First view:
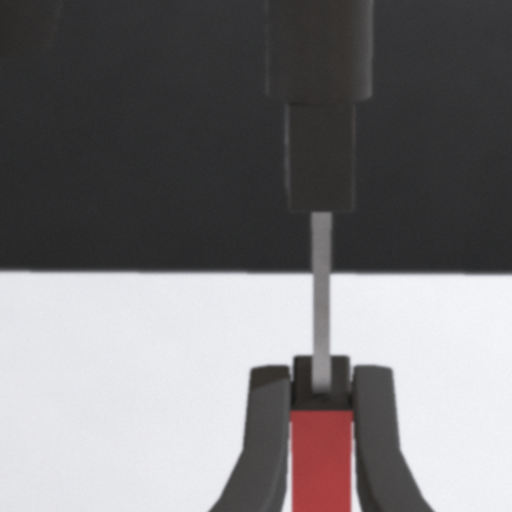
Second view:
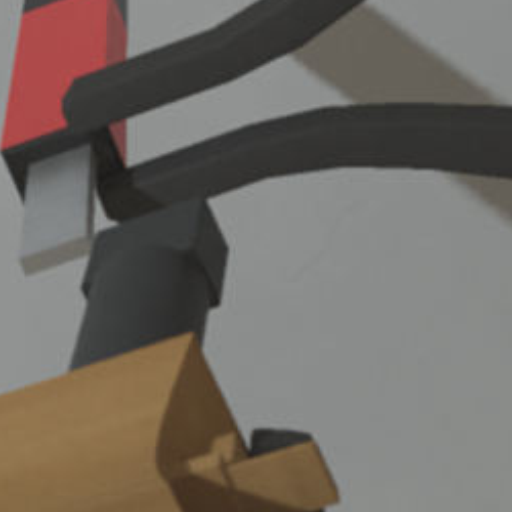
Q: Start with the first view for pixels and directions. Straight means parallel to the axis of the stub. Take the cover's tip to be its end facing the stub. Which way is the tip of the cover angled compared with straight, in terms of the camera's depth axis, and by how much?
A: Toward the camera, 7°

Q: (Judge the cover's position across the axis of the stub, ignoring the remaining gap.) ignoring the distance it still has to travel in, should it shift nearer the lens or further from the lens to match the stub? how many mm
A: further from the lens, 11.1 mm
